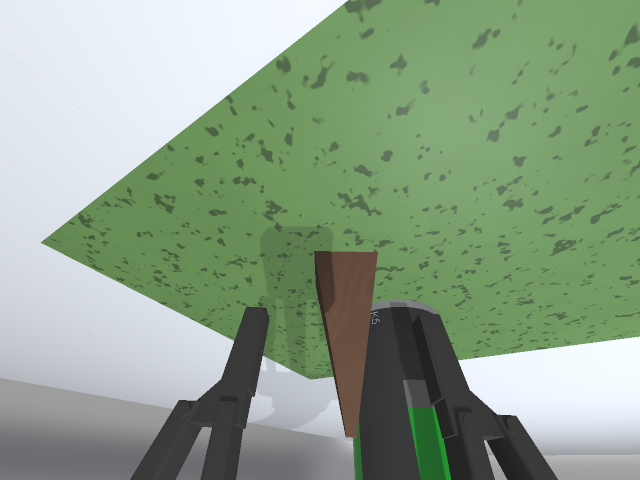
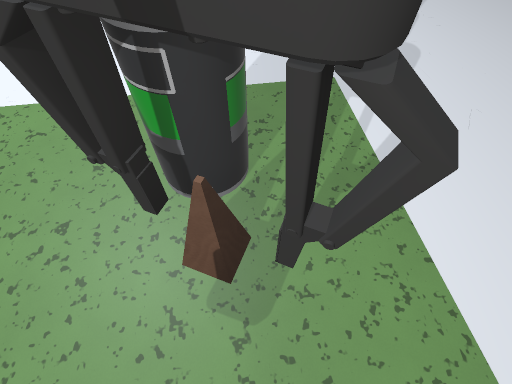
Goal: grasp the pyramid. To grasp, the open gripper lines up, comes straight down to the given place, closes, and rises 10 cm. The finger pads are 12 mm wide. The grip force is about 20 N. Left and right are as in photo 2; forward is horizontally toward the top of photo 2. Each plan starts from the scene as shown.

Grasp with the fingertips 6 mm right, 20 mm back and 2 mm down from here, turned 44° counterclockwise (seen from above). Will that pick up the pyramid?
No

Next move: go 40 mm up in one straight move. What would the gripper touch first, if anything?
Nothing

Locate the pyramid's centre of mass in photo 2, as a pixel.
[213, 235]
